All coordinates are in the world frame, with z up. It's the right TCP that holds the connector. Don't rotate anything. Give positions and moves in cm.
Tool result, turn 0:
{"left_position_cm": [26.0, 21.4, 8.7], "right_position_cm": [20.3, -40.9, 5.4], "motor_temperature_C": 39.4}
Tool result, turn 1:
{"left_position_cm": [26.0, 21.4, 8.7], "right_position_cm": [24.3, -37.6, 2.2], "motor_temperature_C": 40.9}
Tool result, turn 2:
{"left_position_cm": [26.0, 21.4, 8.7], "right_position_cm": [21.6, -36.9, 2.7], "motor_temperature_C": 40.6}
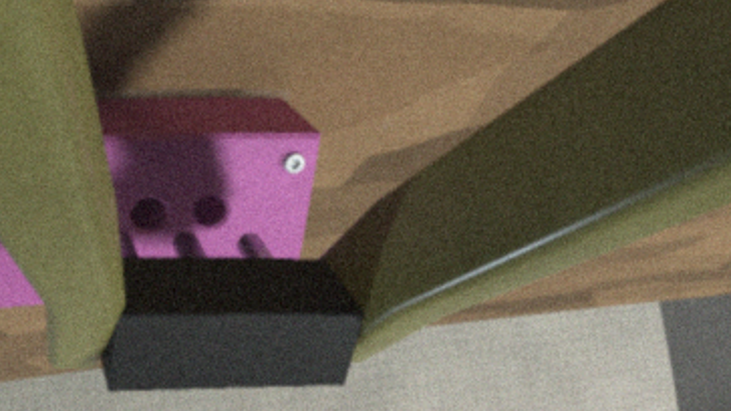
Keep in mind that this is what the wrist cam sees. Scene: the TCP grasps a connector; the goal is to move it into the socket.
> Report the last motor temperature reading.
40.6 C
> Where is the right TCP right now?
[21.6, -36.9, 2.7]
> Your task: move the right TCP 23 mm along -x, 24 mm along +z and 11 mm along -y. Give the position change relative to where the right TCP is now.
[-2.3, -1.1, 2.4]
